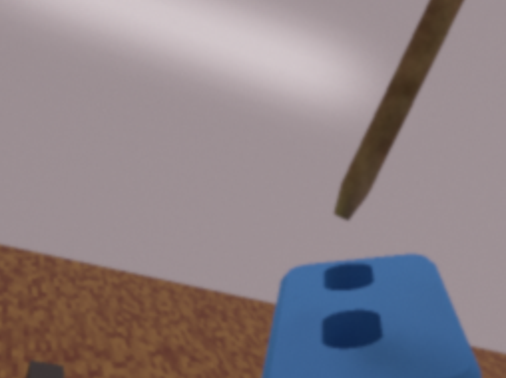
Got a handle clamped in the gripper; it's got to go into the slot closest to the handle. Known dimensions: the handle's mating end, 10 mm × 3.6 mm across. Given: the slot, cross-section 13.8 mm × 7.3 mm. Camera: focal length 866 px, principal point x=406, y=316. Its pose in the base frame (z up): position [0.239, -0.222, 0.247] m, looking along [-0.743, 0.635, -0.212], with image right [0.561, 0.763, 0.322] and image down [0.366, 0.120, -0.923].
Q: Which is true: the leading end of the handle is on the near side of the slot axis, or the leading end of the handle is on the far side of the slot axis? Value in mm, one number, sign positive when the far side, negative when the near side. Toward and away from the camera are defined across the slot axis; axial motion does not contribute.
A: 7

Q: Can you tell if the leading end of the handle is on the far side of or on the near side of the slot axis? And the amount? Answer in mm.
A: Far side, 7 mm

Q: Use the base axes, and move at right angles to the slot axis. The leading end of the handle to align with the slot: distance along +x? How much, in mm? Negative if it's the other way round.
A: 6

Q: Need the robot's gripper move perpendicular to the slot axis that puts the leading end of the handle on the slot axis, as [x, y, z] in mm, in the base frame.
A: [6.3, -4.0, -0.7]

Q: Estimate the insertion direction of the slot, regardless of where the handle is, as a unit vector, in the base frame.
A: [0.14, 0.39, -0.91]

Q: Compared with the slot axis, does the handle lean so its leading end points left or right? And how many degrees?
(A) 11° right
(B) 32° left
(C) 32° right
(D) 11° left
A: B

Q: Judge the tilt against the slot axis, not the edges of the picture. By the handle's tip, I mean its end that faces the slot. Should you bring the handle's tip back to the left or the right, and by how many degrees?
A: The right, 32°
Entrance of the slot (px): x=351, y=328
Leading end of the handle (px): x=343, y=213
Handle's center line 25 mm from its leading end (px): x=434, y=27
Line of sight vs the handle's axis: 79°
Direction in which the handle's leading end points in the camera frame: [-0.45, 0.85, 0.27]
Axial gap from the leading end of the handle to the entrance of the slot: 13 mm
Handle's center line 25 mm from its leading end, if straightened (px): x=320, y=3
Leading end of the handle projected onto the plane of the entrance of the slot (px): x=353, y=308
